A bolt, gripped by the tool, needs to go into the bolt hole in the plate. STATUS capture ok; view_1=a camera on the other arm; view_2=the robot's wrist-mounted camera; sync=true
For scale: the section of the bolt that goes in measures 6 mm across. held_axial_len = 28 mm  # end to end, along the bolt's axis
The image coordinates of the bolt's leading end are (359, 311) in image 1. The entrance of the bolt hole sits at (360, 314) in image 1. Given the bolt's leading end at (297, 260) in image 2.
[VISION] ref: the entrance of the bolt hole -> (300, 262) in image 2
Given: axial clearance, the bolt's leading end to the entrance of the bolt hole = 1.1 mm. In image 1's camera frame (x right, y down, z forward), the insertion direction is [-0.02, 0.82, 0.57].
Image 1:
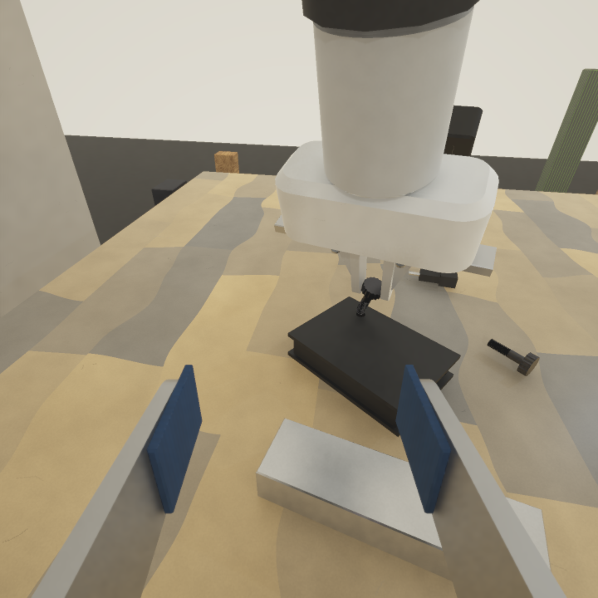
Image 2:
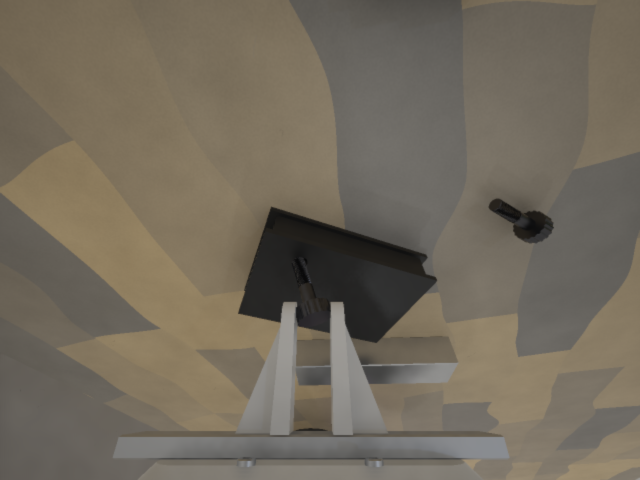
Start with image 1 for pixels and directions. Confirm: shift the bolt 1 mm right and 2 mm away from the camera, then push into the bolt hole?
No. That move goes the wrong way. Tilt the bolt's rear end 14.0 degrees left and 16.2 degrees away from the camera, pivoting on its tip. Move the bolt 1 mm right and 2 mm towards the camera. Then push it straight in.
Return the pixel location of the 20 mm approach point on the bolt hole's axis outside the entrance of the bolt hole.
(364, 289)
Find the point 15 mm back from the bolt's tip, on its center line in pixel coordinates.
(367, 298)
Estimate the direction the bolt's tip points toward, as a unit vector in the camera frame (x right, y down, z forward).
[-0.19, 0.59, 0.79]
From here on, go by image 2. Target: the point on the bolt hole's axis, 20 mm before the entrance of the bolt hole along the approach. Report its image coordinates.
(298, 297)
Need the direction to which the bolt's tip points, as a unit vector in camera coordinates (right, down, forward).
[-0.29, -0.77, 0.57]
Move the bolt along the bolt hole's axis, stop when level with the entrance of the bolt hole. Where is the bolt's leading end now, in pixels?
(297, 258)
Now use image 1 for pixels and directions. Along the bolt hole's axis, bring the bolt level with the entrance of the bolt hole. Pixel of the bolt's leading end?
(359, 312)
